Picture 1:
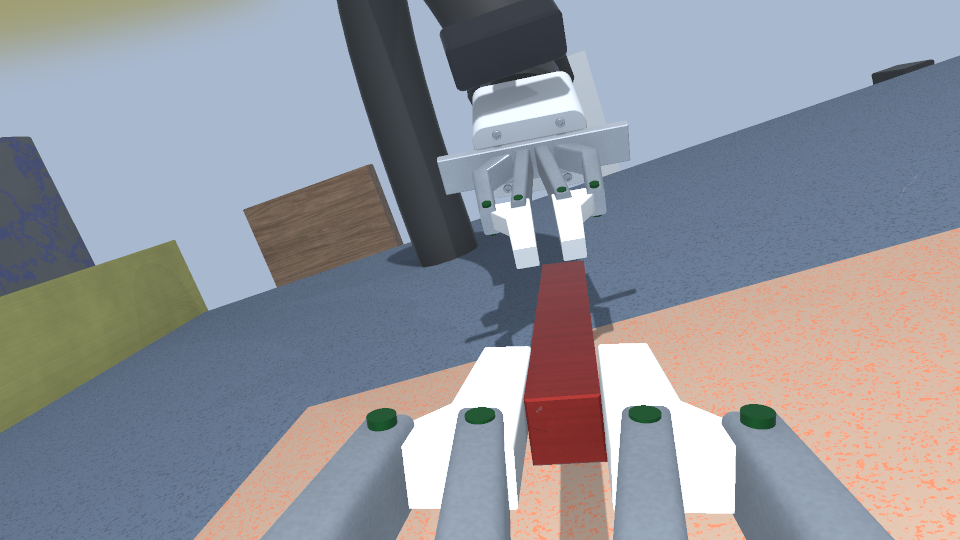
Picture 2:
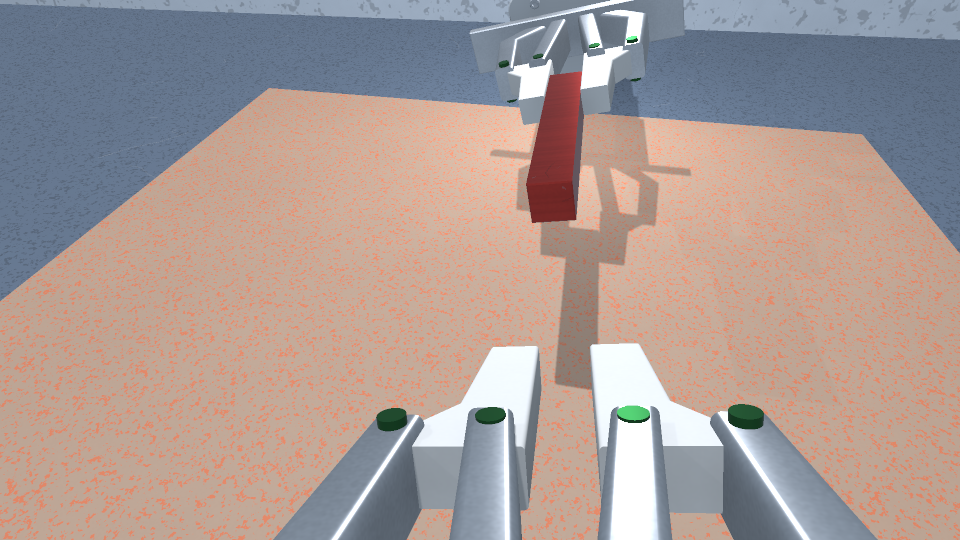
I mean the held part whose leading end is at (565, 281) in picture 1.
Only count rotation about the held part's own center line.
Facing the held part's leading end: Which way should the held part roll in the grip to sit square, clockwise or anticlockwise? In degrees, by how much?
Anticlockwise, 3°

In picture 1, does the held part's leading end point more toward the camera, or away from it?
Away
